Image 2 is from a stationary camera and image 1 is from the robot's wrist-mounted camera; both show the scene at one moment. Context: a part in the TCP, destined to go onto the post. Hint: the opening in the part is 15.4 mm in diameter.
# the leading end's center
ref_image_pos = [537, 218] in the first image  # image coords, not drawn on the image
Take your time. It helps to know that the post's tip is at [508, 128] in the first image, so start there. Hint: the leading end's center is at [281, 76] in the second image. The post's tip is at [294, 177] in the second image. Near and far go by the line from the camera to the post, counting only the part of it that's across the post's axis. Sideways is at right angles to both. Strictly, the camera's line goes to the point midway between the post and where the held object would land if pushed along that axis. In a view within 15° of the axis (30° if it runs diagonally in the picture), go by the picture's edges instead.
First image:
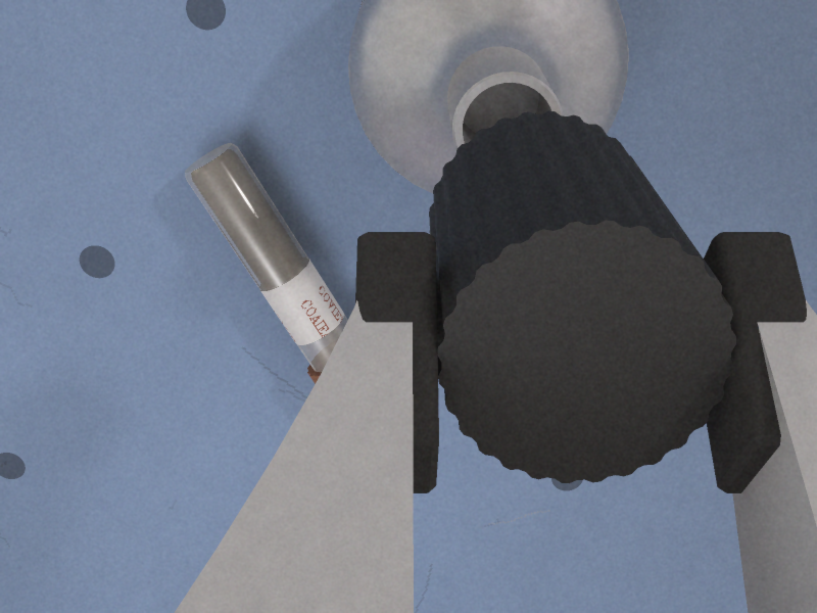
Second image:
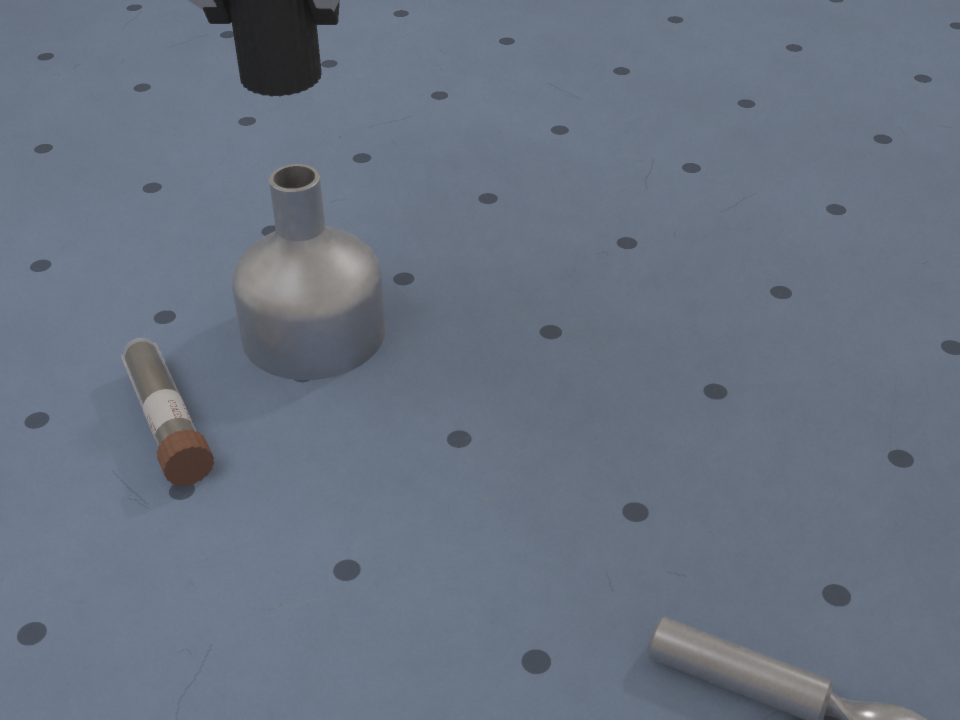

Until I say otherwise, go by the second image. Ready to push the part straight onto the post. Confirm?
Yes. It's lined up and straight, so push it straight on.
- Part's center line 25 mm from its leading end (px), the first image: [579, 340]
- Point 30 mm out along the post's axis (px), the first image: [537, 213]
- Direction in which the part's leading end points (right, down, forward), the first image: [0.00, -0.43, 0.90]
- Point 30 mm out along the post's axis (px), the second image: [281, 75]
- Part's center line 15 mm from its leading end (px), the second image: [274, 20]
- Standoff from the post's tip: 30.1 mm
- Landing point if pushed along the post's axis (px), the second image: [293, 178]
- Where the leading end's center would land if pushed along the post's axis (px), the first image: [508, 132]
